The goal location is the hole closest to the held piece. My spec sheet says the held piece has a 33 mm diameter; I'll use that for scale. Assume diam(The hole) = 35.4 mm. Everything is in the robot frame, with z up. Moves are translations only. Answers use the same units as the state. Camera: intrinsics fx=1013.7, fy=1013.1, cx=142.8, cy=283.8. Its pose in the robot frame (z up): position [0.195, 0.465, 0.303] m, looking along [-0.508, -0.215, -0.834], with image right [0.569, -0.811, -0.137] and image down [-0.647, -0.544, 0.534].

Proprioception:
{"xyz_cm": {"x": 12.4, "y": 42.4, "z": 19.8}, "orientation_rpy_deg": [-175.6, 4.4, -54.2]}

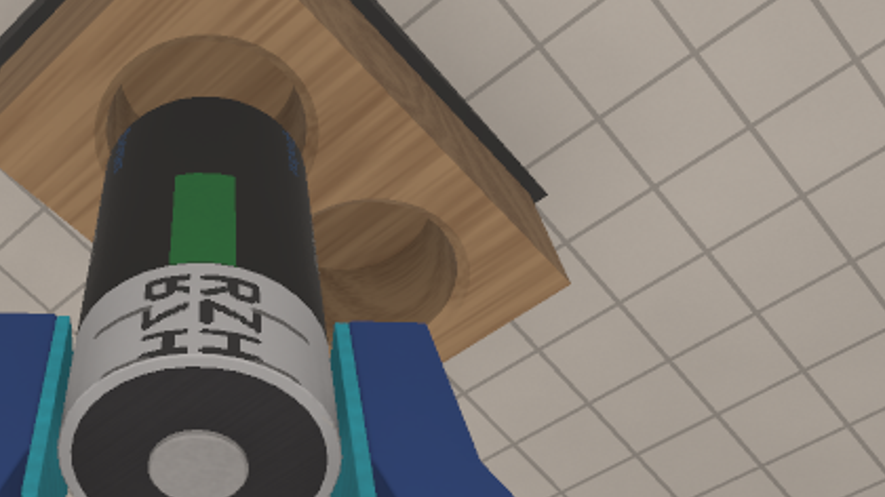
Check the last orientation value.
[-175.6, 4.4, -54.2]
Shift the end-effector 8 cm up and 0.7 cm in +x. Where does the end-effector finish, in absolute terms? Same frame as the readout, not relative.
{"x": 13.1, "y": 42.4, "z": 27.8}
